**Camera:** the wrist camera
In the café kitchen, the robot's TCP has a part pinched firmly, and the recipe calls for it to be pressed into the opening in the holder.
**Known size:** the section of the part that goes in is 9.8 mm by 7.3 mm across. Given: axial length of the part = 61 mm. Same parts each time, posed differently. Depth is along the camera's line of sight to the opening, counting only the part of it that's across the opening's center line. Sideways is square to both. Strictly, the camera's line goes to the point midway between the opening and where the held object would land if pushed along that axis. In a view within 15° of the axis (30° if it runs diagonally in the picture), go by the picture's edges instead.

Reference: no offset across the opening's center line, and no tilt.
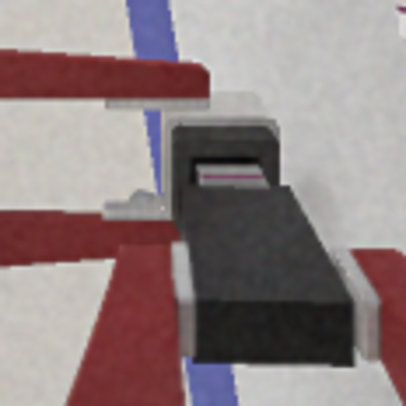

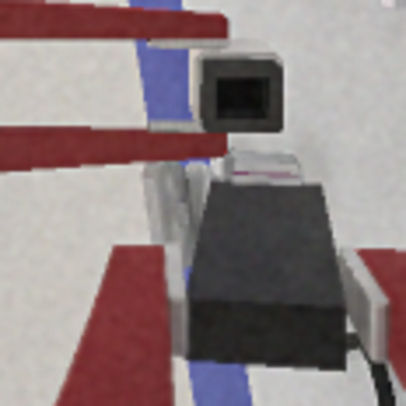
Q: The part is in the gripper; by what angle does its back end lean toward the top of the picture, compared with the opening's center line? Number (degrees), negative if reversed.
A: -0.7

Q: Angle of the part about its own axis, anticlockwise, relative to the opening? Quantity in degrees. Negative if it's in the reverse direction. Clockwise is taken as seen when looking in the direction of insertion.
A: 0.0
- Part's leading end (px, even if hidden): (266, 185)

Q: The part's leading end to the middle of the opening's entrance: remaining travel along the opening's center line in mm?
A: Unclear from nearly end-on: probably 46 to 70 mm. A side view would settle it.

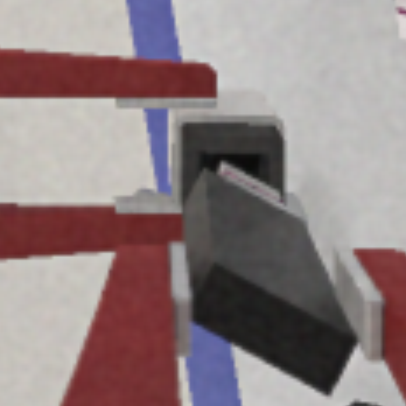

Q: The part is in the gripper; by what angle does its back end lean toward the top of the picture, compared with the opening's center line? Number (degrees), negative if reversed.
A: 1.5

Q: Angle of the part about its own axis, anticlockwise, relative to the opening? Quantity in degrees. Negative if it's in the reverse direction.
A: -26.9
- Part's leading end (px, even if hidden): (239, 196)

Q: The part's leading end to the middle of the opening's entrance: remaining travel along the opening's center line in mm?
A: Unclear from nearly end-on: probably 0 to 18 mm. A side view would settle it.

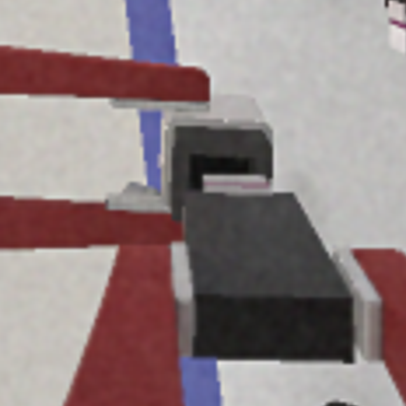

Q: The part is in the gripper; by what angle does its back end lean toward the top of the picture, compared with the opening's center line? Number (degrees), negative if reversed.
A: 2.3

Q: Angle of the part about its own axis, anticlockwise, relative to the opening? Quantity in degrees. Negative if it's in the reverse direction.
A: 2.4
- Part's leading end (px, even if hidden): (233, 198)

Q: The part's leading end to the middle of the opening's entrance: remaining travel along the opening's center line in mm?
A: Unclear from nearly end-on: probably 4 to 24 mm. A side view would settle it.

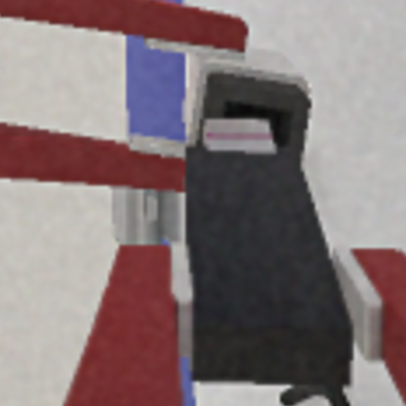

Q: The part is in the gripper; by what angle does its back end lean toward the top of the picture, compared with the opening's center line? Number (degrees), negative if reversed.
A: -7.6

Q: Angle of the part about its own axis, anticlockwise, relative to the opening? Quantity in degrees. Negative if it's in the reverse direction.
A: 8.3
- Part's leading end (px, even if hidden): (235, 140)

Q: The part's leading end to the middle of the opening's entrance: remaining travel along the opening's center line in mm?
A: Unclear from nearly end-on: probably 0 to 19 mm. A side view would settle it.

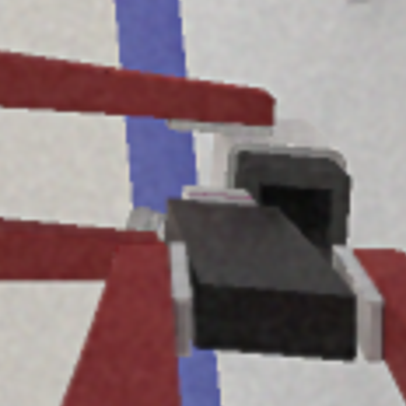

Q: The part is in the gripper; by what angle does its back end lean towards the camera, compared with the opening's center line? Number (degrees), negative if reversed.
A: 2.3

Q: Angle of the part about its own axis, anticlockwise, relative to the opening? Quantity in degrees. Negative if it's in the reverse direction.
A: -0.2
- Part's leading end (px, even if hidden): (212, 210)
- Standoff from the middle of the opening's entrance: 0.8 mm

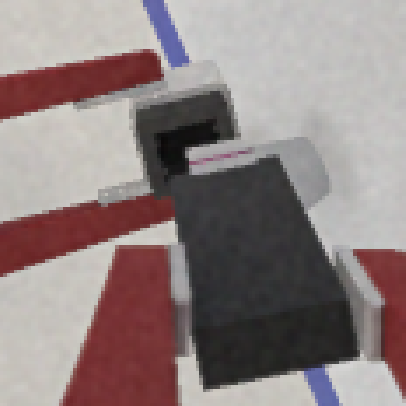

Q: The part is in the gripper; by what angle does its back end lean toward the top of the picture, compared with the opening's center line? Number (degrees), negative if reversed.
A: -3.5

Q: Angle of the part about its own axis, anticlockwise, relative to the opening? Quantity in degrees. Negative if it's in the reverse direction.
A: -1.5
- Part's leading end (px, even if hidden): (221, 164)

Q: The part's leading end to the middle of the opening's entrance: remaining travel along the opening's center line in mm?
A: Unclear from nearly end-on: probably 11 to 32 mm. A side view would settle it.

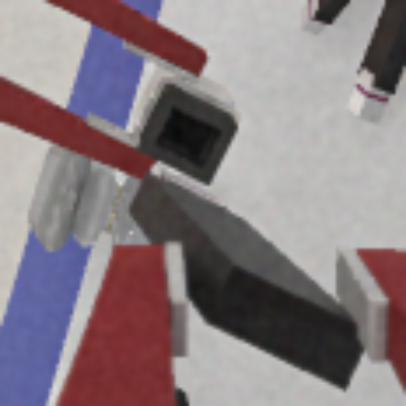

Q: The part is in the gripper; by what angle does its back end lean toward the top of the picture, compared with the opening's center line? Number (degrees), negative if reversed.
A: 2.2

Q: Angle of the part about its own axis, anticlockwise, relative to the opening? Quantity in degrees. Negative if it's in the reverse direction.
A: -0.8
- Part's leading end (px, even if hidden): (170, 198)

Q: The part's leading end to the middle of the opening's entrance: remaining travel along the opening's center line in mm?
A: Unclear from nearly end-on: probably 44 to 68 mm. A side view would settle it.
